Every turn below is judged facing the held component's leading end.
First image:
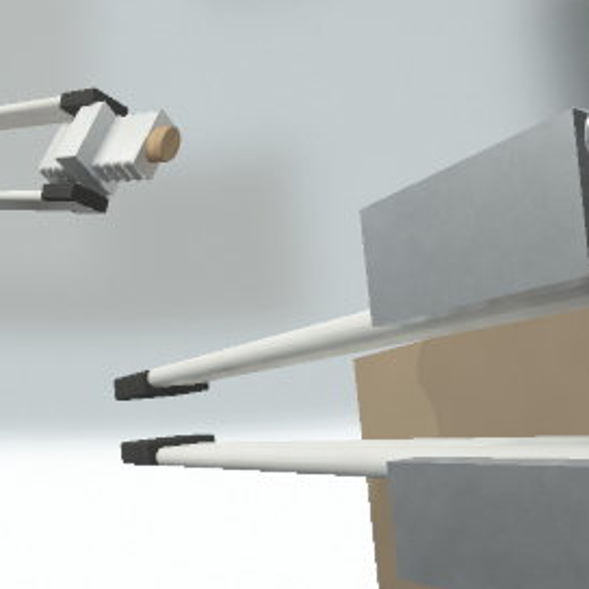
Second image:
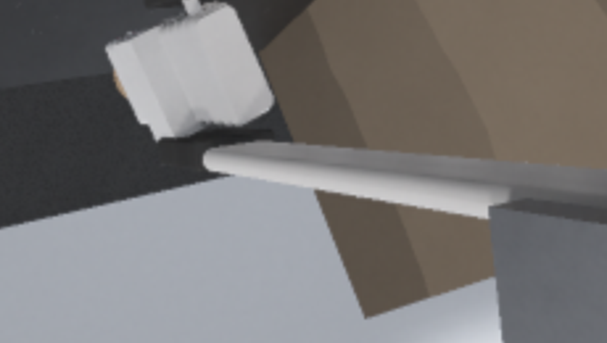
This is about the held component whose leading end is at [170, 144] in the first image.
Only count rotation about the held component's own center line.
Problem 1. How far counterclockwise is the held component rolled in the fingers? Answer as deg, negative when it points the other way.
-20
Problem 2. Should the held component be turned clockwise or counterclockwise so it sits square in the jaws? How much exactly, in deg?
20° counterclockwise
